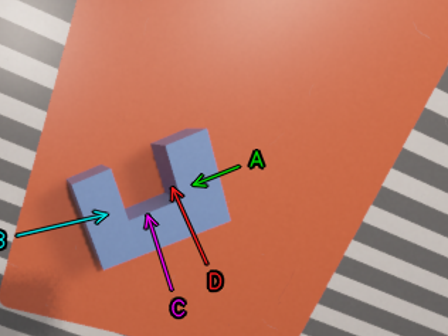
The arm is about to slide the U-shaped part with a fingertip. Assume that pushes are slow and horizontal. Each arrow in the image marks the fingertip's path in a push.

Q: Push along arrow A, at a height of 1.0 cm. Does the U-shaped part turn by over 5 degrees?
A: No.
